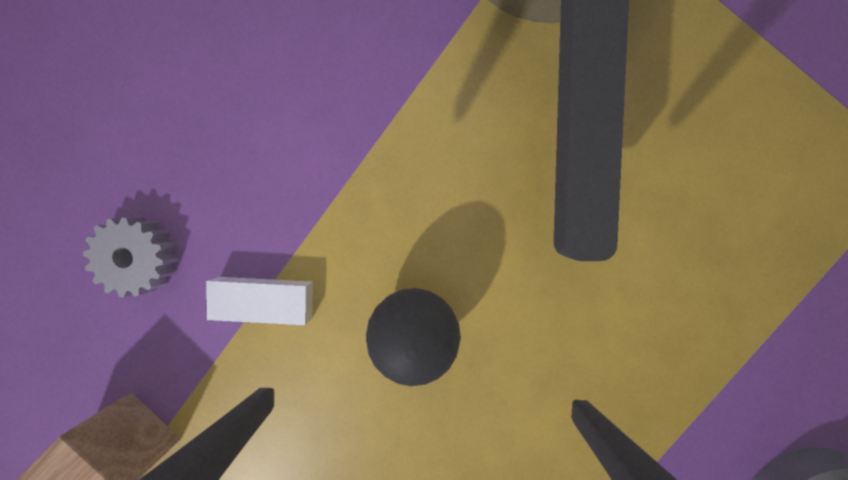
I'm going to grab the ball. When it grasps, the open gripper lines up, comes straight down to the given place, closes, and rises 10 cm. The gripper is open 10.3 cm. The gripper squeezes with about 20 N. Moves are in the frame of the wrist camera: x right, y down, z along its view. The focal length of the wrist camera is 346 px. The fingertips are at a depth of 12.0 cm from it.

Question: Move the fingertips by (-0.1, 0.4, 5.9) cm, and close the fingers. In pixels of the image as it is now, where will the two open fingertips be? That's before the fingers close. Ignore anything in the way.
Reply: (321, 353) and (520, 361)

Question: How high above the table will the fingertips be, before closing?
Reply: 3.2 cm

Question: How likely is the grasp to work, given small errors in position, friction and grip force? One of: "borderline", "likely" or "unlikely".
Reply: borderline

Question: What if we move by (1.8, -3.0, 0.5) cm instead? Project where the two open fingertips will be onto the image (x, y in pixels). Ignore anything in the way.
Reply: (330, 309) and (616, 320)
